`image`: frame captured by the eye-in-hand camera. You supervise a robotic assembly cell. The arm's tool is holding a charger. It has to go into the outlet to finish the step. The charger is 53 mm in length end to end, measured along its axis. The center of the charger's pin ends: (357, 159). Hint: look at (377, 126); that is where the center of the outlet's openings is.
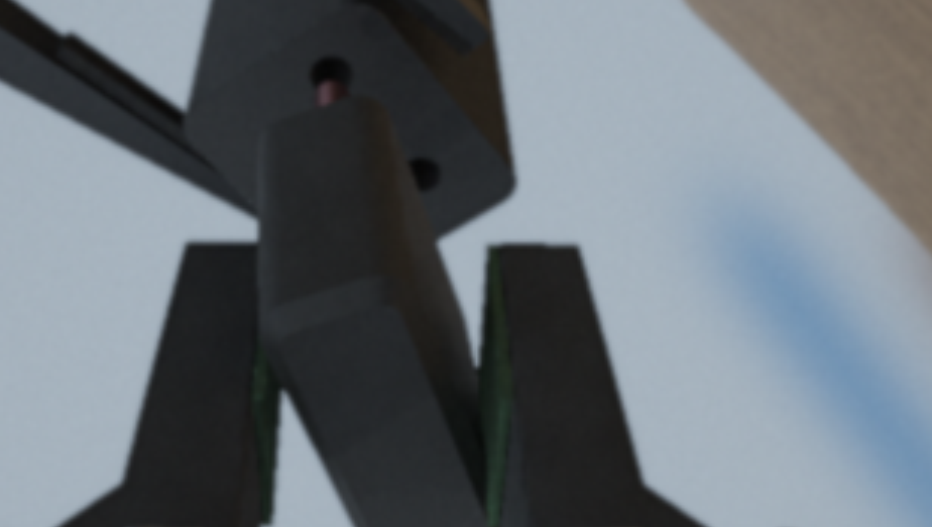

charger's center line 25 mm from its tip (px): (372, 277)
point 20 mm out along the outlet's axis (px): (377, 218)
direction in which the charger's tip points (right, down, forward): [-0.08, -0.61, 0.79]
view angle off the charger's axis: 31°
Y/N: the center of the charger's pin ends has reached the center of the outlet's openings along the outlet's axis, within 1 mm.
no
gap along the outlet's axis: 7.8 mm
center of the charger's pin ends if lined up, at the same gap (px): (377, 160)
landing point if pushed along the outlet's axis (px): (358, 125)
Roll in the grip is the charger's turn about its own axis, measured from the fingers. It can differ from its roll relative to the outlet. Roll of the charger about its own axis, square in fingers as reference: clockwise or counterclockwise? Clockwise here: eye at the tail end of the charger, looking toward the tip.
counterclockwise
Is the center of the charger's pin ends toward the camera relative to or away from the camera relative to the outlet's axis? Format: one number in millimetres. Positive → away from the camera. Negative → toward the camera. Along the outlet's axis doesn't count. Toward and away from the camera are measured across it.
-0.1
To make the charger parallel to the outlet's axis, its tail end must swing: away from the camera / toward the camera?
away
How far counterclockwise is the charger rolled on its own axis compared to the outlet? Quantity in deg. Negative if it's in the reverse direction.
-19
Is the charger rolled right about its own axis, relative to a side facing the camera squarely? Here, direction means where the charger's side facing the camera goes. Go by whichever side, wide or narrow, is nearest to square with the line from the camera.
no
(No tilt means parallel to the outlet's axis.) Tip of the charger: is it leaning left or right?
Left.
